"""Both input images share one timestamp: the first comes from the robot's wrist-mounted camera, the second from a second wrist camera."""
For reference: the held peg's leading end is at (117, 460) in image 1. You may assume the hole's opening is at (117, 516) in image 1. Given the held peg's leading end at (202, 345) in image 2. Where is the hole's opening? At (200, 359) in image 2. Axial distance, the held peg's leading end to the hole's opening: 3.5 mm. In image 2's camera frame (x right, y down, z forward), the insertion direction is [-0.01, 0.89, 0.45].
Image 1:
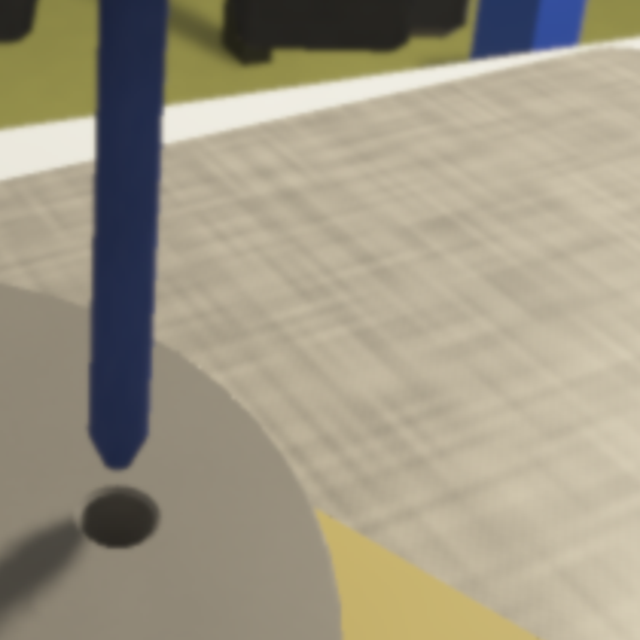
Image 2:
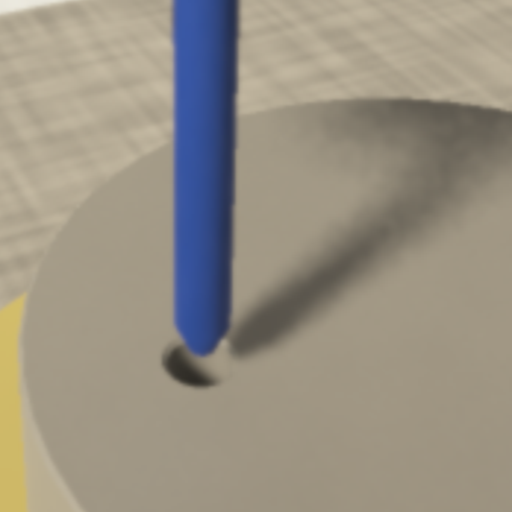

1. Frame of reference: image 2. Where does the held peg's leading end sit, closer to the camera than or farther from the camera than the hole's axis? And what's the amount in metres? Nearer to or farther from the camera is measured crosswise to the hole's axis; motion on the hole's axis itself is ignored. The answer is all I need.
Closer, 0.002 m
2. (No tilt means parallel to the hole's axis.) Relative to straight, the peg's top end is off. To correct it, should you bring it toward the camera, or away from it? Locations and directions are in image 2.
away
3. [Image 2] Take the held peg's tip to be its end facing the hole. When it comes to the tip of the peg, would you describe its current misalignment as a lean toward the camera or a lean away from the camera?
Away
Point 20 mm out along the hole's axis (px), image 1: (122, 302)
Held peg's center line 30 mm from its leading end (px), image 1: (129, 110)
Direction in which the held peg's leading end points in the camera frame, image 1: [-0.03, 0.92, 0.38]
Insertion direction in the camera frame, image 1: [-0.02, 0.91, 0.42]
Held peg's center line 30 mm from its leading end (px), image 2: (205, 41)
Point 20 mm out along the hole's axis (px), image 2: (204, 168)
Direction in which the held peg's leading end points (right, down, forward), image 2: [0.00, 0.87, 0.49]
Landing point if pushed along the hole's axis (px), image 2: (201, 377)
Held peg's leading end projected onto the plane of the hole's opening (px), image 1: (116, 495)
